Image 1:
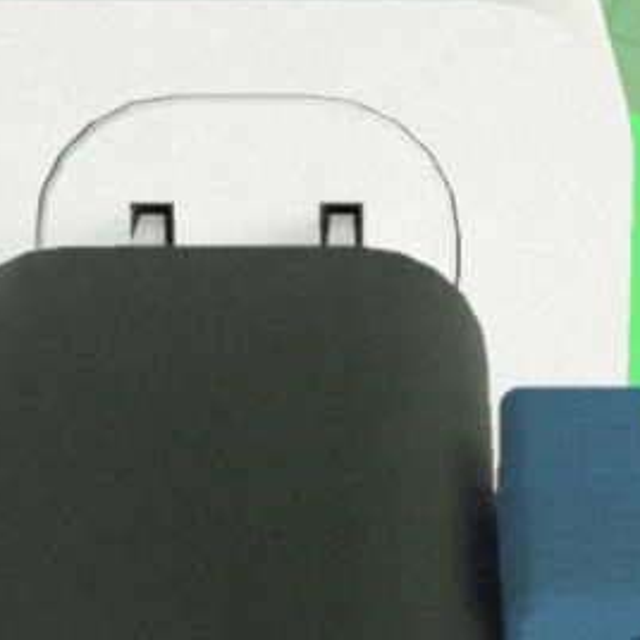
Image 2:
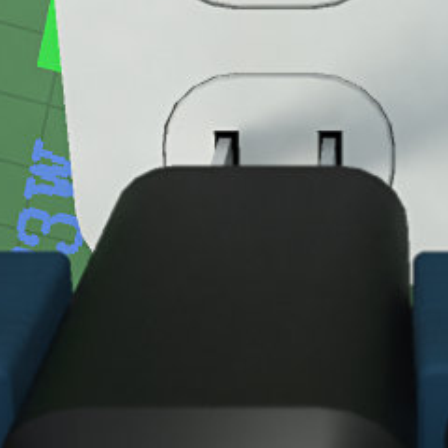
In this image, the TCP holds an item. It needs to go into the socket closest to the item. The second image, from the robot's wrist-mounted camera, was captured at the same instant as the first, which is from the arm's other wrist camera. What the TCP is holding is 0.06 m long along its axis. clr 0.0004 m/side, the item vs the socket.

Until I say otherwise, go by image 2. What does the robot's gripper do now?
It's lined up and straight, so guide it straight in.
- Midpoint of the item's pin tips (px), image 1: (249,256)
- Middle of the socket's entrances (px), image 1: (248,256)
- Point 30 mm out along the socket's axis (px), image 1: (196,489)
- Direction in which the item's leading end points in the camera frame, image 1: [0.00, -0.25, 0.97]
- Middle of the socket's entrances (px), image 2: (279,159)
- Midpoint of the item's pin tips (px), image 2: (278,160)
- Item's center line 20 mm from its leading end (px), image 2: (261,245)
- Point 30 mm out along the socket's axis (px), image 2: (251,298)
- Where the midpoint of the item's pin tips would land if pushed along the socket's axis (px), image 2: (278,159)
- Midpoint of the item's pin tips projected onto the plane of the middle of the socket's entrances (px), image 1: (249,255)
